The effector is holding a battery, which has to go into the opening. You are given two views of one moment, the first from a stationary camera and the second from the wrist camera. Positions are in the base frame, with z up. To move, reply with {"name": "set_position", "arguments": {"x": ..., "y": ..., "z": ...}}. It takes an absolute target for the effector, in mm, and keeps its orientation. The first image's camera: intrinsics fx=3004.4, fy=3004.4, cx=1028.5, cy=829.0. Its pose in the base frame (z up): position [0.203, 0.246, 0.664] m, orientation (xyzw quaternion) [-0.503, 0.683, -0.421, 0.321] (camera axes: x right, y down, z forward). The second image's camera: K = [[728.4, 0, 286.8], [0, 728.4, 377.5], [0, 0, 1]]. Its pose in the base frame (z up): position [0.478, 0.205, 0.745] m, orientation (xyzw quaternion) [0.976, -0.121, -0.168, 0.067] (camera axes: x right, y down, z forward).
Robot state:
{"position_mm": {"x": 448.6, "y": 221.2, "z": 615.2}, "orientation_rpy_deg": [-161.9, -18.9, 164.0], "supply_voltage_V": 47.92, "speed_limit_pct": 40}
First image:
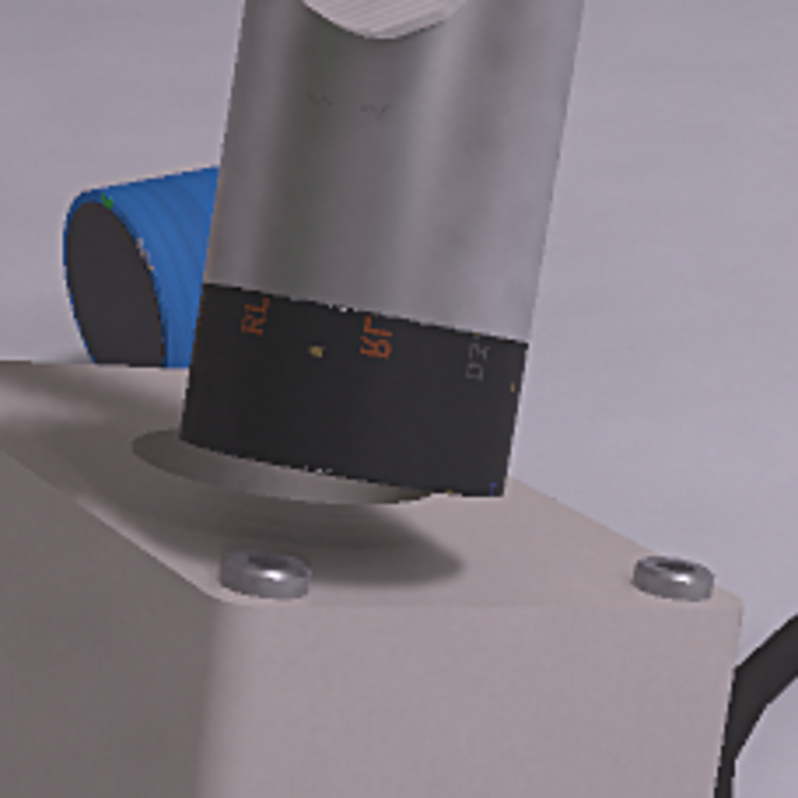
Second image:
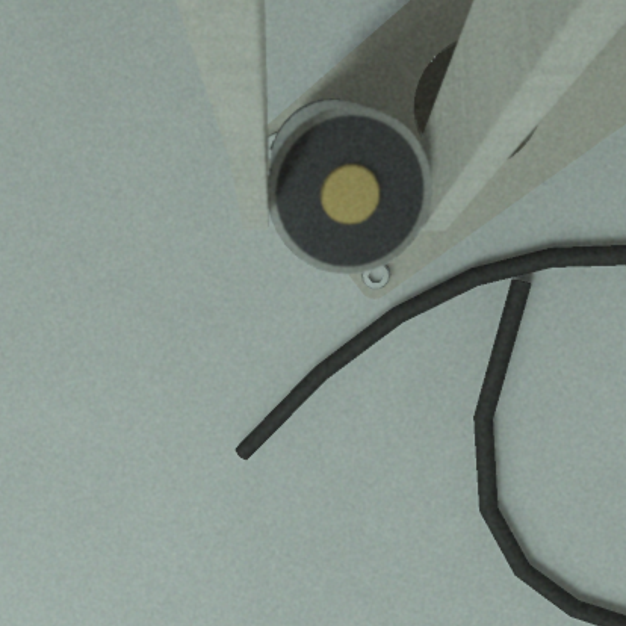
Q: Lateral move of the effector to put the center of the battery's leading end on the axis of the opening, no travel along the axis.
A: {"name": "set_position", "arguments": {"x": 482.0, "y": 222.7, "z": 612.5}}

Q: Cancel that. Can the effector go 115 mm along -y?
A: {"name": "set_position", "arguments": {"x": 448.6, "y": 106.2, "z": 615.2}}
